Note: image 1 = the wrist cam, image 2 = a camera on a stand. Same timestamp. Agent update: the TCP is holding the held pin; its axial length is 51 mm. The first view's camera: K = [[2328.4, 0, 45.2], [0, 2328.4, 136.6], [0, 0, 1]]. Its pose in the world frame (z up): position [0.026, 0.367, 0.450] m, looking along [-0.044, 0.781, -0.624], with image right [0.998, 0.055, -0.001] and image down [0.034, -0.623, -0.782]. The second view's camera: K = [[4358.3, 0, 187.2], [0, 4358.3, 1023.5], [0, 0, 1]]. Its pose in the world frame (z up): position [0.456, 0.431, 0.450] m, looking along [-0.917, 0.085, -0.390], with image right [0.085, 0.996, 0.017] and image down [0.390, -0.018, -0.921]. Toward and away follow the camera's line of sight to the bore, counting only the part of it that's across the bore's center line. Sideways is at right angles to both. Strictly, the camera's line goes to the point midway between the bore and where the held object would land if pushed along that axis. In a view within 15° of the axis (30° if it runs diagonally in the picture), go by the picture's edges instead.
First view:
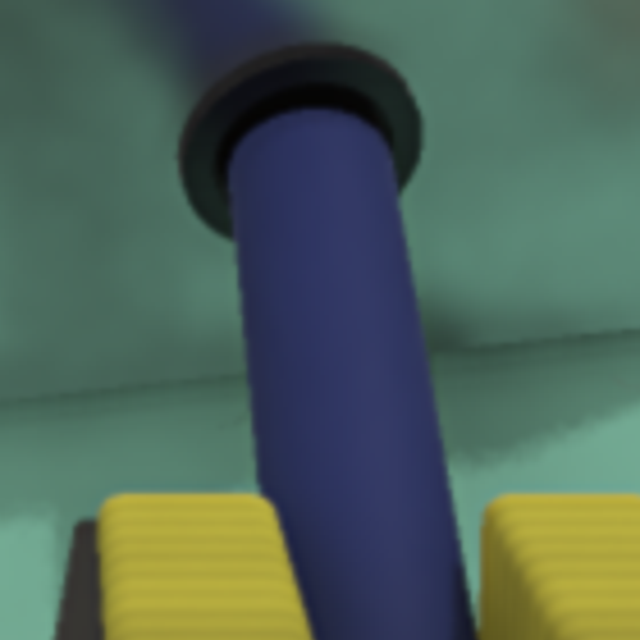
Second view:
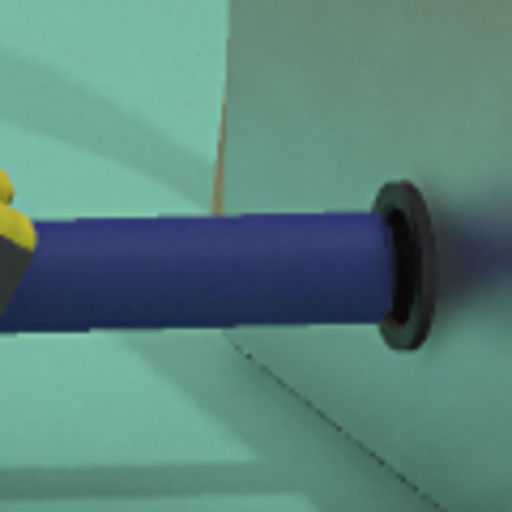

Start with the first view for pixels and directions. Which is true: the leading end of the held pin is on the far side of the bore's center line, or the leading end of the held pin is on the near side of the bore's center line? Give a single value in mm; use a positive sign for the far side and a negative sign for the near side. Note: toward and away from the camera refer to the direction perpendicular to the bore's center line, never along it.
0.0
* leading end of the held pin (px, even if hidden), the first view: (309, 163)
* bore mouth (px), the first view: (303, 156)
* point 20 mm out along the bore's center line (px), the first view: (384, 362)
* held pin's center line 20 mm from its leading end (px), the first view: (338, 377)
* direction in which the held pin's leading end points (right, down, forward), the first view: [0.00, -0.63, 0.77]
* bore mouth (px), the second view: (394, 266)
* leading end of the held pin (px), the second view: (386, 267)
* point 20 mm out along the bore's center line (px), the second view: (199, 277)
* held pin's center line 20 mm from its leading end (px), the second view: (185, 272)
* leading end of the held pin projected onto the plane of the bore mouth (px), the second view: (394, 266)
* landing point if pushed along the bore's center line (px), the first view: (306, 155)
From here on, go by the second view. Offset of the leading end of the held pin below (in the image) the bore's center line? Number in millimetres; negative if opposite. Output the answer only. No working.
0.0
